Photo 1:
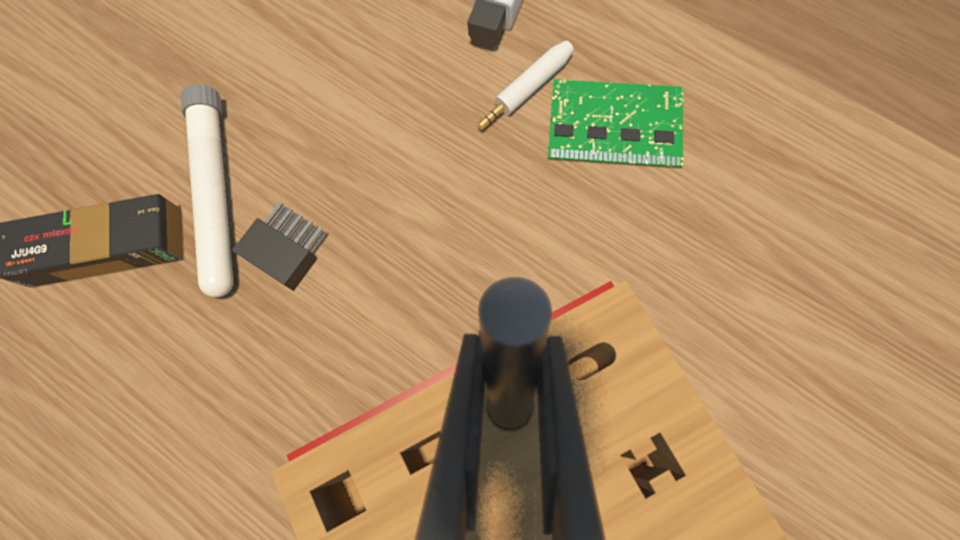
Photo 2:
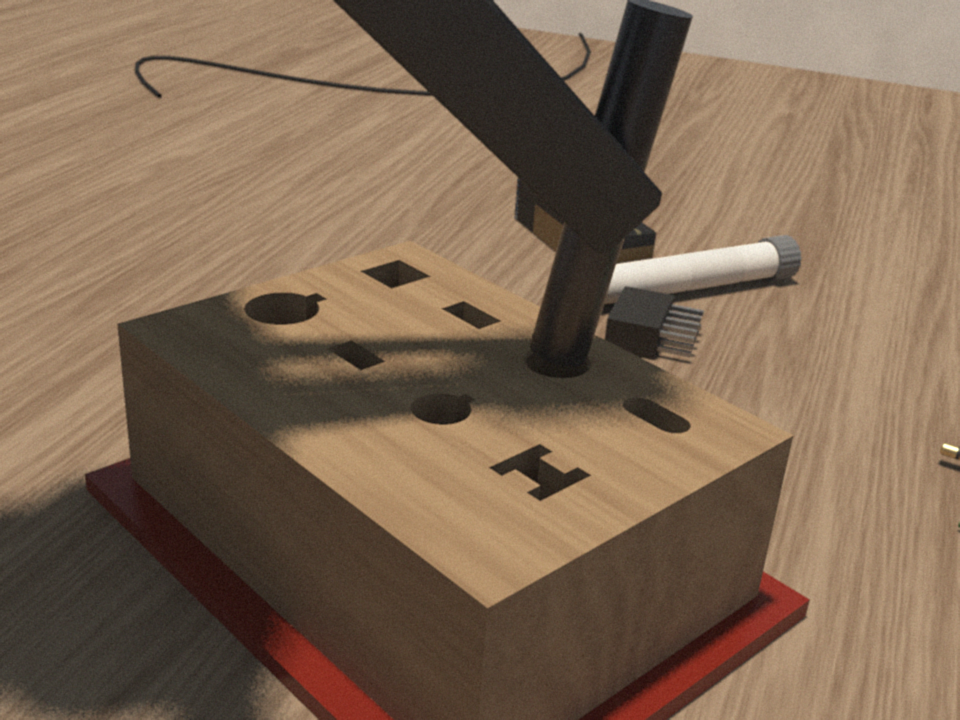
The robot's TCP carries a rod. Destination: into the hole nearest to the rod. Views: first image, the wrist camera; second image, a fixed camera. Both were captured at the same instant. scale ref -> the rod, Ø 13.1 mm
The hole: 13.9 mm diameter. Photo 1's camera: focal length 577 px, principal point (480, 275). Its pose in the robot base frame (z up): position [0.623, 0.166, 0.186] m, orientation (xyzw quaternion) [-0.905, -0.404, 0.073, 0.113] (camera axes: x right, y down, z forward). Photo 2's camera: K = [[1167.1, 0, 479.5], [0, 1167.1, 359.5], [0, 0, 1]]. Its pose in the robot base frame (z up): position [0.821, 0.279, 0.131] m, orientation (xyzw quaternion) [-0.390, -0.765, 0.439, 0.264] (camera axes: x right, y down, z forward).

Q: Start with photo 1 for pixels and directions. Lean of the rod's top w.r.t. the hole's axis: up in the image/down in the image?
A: Up

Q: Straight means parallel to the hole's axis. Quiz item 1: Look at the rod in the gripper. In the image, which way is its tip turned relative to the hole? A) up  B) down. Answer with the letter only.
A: B

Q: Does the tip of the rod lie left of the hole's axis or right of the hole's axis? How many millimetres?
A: 0.0 mm

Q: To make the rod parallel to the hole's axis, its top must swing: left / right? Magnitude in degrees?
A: 0 degrees
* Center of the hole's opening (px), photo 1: (509, 406)
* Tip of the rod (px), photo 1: (509, 406)
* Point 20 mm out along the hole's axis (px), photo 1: (510, 402)
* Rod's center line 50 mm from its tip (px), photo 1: (512, 354)
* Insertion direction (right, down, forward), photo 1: [0.04, 0.26, 0.96]
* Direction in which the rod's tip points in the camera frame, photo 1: [0.03, 0.43, 0.90]
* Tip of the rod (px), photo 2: (558, 352)
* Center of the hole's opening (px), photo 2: (557, 361)
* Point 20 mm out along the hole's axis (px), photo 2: (566, 279)
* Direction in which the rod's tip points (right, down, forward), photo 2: [-0.23, 0.87, 0.43]
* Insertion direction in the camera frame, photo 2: [-0.06, 0.88, 0.48]
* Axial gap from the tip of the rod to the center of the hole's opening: 2.4 mm
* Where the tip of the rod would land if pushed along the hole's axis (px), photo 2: (557, 361)
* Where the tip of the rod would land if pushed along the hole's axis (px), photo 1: (509, 406)

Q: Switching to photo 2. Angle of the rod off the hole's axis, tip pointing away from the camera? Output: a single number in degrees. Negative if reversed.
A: -3

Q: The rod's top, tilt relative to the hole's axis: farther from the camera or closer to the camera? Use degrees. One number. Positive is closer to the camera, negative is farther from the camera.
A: -3
